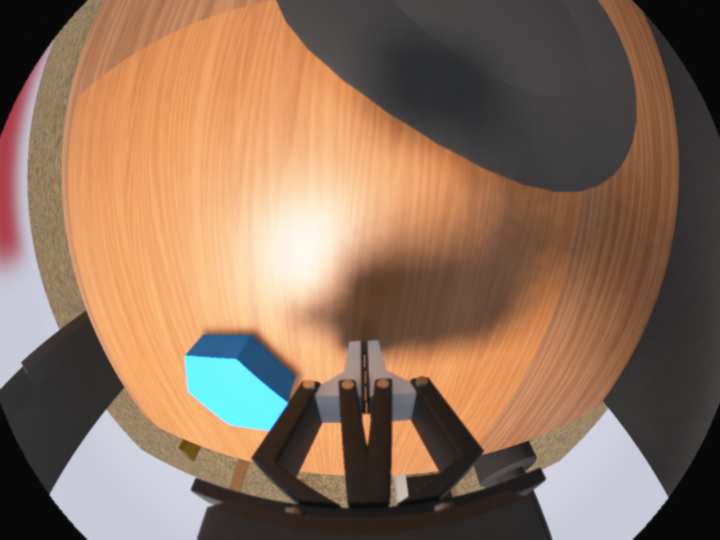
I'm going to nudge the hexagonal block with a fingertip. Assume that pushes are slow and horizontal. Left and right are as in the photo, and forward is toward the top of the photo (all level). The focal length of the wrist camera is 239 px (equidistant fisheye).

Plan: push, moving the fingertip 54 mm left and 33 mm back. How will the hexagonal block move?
It slides, and turns clockwise by about 20° (seen from above).

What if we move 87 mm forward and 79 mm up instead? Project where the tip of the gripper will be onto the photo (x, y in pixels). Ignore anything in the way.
(402, 103)

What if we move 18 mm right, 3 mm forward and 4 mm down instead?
(399, 345)
